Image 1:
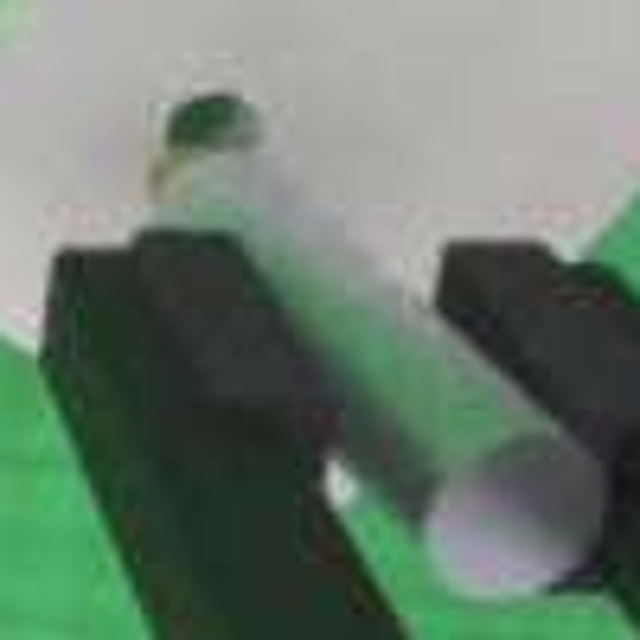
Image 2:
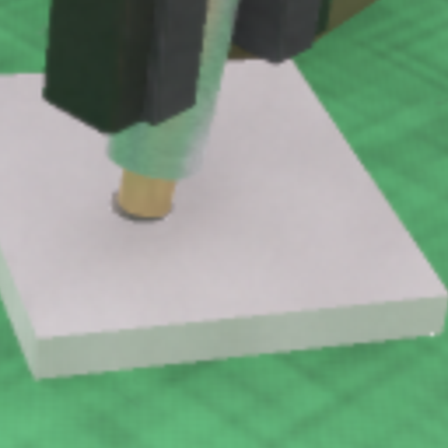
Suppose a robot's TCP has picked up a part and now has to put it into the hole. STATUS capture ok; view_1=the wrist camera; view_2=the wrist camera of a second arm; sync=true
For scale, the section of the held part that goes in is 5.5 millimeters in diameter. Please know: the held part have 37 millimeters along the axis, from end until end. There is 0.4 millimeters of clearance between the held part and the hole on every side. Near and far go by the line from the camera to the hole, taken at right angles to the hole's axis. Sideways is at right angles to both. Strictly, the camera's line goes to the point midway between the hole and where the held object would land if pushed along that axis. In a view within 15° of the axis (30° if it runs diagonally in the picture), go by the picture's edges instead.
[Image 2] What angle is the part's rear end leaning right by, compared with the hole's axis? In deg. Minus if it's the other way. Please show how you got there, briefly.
Tip at (143, 205)
10 mm back along its center line: (162, 116)
If it were straight, that would be at (153, 121)
The difference has a component of 8.2 px right
At about 10.1 px/mm, that's 8.2 / 10.1 = 0.8 mm
Its rear end leans asin(0.8 / 10) = 5° that way, so its tip points left
Final answer: 5

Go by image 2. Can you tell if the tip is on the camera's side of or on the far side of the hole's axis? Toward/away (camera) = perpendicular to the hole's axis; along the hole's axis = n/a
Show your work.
Image 2: tip at (143, 205), hole at (140, 204)
Image 1: tip at (181, 181), hole at (213, 135)
Let g be the gap along the axis, d the offset away from image 2's camera, and s the offset to the right in image 2
s ≈ 0.3 mm
In image 2 it looks -0.1 mm out along the axis: 0.84 g + 0.55 d = -0.1
In image 1 it looks -3.4 mm across the axis (right is positive): 1.0 d + 0.04 s = -3.4
Solving: g = 2.1 mm, d = -3.4 mm
Final answer: camera's side
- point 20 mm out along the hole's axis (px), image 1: (321, 297)
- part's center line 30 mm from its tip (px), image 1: (441, 443)
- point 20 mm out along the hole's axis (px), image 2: (160, 35)
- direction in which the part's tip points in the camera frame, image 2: [-0.21, 0.89, 0.41]
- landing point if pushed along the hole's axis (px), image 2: (141, 222)
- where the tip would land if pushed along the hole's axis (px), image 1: (172, 165)

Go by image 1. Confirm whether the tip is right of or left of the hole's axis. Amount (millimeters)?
left, 3.4 mm

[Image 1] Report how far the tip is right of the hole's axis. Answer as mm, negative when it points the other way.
-3.4
